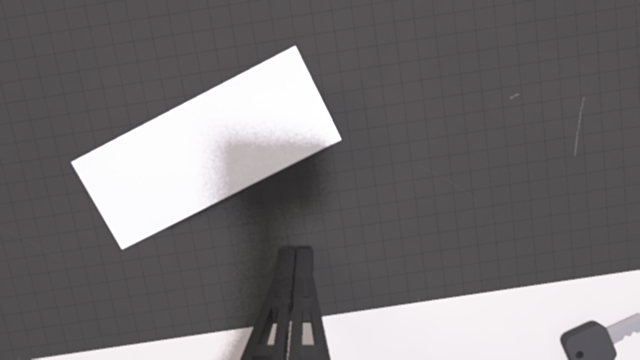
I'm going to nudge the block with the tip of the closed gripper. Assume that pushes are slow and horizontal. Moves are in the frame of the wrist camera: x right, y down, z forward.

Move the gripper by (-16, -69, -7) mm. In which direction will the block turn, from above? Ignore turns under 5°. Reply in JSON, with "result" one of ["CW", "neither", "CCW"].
{"result": "CCW"}

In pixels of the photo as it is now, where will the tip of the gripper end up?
(259, 100)

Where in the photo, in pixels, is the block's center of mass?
(229, 150)
